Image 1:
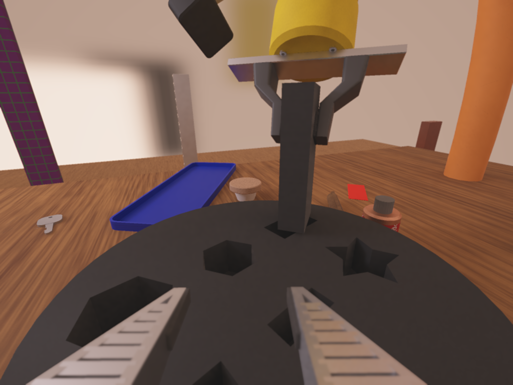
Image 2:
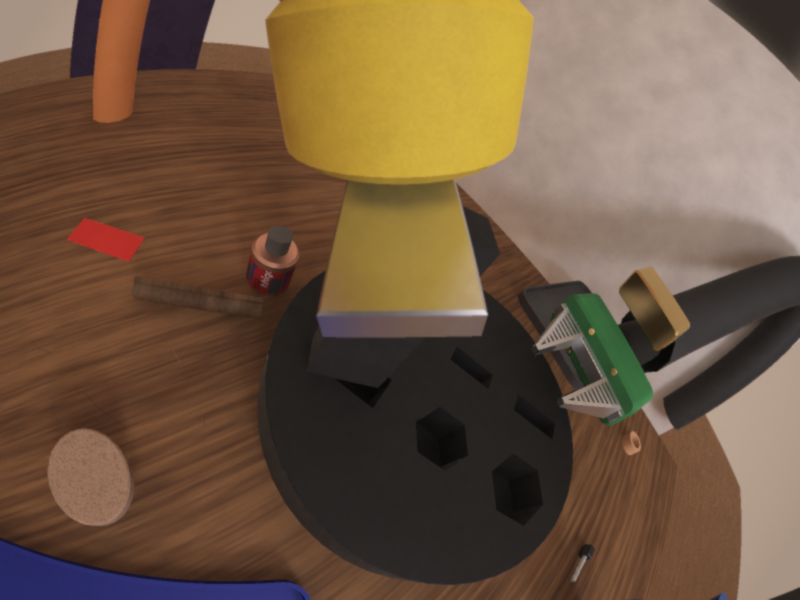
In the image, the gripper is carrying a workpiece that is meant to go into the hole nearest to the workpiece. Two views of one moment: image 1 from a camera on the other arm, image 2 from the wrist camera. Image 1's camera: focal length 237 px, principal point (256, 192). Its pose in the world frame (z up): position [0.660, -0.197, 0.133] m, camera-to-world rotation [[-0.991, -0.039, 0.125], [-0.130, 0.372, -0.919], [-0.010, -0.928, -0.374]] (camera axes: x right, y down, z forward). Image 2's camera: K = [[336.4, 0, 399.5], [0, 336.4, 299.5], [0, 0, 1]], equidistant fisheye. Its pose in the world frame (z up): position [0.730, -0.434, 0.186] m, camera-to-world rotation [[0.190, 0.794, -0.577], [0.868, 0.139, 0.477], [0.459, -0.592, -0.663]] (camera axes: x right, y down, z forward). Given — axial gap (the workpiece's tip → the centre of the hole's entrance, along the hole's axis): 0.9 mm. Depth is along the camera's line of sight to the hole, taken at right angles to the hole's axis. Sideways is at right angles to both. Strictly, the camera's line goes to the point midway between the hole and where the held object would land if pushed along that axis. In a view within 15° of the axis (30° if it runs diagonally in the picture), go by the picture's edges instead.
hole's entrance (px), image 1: (291, 223)
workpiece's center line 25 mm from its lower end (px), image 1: (296, 191)
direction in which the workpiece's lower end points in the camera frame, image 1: [0.01, 0.94, 0.34]
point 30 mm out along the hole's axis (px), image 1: (293, 189)
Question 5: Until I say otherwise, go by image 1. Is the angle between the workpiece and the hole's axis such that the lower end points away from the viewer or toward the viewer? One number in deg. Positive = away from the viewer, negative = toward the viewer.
-2
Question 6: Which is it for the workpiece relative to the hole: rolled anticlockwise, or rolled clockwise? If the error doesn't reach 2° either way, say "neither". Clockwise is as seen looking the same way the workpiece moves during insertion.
anticlockwise
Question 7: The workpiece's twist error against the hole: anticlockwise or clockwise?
The twist error is anticlockwise.
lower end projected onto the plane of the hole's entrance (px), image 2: (344, 364)
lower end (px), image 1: (295, 220)
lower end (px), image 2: (344, 363)
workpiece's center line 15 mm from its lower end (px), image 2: (354, 349)
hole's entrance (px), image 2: (352, 370)
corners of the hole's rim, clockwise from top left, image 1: (263, 227), (296, 211), (317, 220), (284, 238)
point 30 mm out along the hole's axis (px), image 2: (375, 341)
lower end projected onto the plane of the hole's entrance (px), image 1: (295, 221)
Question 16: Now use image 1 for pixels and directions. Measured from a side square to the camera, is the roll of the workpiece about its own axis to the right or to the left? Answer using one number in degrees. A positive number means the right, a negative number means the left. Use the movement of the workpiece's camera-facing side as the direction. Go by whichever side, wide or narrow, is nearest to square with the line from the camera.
-9
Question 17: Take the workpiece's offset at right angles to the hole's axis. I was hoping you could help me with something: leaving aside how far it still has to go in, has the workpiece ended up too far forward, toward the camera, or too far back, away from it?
back
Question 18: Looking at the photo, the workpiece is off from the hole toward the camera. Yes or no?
No
